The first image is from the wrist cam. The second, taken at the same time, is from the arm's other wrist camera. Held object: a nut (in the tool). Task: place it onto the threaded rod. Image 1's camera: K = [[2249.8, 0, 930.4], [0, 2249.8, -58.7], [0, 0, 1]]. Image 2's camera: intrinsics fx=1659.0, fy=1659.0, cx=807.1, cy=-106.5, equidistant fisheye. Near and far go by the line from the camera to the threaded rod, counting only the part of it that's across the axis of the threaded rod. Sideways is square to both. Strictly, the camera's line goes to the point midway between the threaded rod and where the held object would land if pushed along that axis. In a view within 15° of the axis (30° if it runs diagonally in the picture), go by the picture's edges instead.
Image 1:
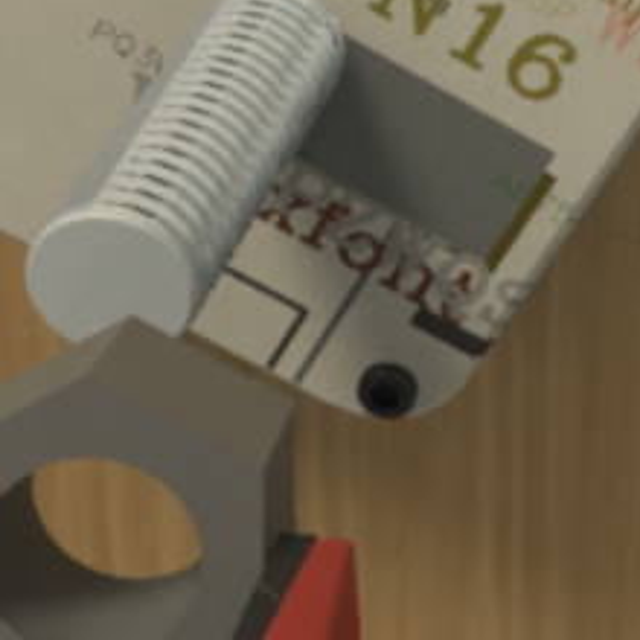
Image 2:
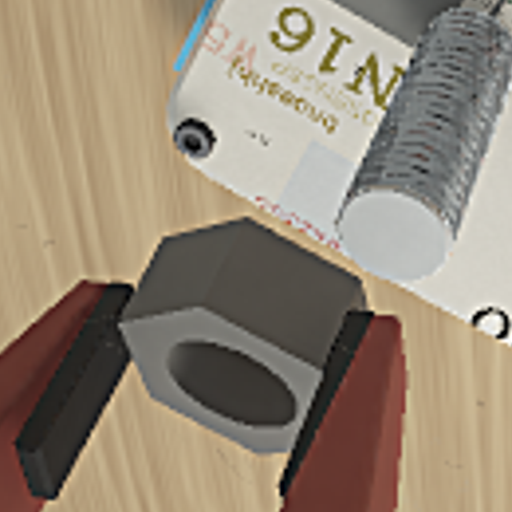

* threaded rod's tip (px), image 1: (109, 288)
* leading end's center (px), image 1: (136, 485)
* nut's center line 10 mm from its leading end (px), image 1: (91, 558)
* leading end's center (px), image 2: (273, 295)
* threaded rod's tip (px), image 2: (392, 237)
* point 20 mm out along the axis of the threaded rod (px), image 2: (338, 369)
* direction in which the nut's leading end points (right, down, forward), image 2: [0.16, -0.61, 0.78]
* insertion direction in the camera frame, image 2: [0.04, -0.41, 0.91]
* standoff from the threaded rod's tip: 15 mm
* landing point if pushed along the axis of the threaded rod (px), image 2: (320, 198)
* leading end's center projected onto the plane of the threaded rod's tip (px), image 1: (217, 341)

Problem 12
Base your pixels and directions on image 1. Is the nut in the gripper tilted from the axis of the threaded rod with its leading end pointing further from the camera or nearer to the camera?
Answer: further

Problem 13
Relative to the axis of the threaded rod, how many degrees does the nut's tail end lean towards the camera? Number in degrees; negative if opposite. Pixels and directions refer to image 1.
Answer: 15

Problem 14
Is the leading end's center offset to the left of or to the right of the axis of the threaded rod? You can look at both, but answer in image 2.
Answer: left

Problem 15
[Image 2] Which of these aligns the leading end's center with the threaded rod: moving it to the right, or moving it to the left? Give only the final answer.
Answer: right
